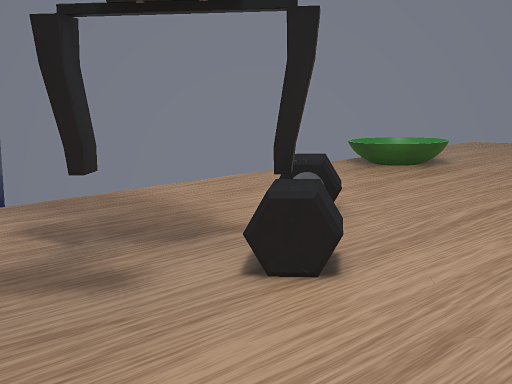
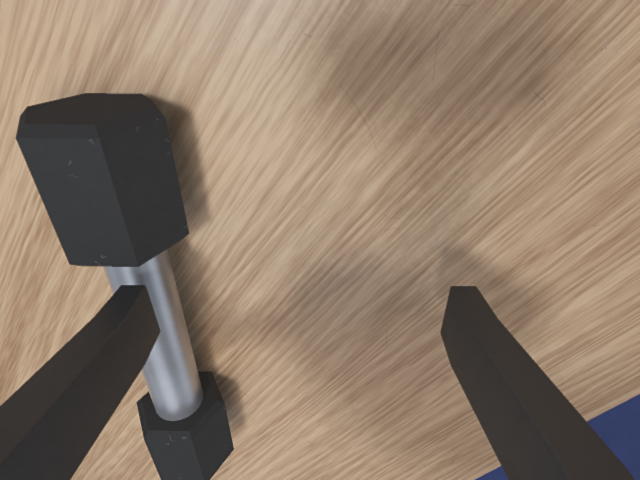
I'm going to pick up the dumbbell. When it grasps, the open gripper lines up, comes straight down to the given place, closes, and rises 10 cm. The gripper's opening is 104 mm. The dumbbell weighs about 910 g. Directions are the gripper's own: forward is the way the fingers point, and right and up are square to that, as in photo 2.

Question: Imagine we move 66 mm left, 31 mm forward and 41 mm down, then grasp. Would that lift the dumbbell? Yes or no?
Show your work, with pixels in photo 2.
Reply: Open fingertips: (61, 326) and (276, 327)
Their height above the table: 11 mm
Way in: clear.
The fingers overlap it by 22 mm from their tips.
Width at the pads: 23 mm
Once gripped, the pads press on it head-on.
Weight: about 910 g
Center of mass: (158, 331), 8 mm horizontally from the middle of where it's gripped
The pads can hold that.
Answer: Yes

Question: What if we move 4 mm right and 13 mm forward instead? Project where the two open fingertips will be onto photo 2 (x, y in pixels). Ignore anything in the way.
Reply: (175, 286) and (446, 287)

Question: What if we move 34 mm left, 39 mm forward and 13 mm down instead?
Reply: (117, 269) and (344, 270)

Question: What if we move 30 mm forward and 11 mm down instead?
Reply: (182, 280) and (423, 281)
